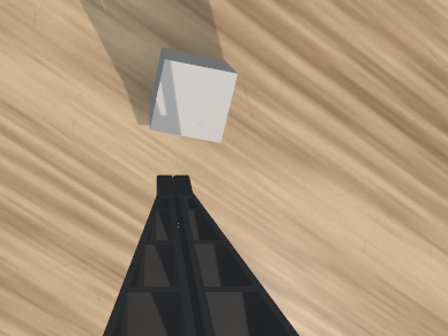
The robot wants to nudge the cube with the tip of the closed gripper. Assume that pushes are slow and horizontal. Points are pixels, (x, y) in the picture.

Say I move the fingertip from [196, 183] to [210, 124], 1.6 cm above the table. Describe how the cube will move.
It slides, and turns counterclockwise by about 15° (seen from above).

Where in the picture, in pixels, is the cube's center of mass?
[189, 92]

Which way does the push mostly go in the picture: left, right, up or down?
up
